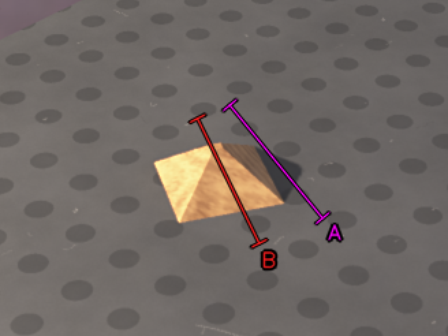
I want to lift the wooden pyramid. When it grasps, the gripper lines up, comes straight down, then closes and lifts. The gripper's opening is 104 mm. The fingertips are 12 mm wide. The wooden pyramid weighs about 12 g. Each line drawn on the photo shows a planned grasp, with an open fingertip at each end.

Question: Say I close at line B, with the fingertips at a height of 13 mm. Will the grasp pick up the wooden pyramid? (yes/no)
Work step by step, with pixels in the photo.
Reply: Open fingertips: (197, 118) and (259, 243)
Way in: clear.
The fingers overlap it by 8 mm from their tips.
They meet a corner or a slope.
That's too steep for friction to hold.
Answer: no
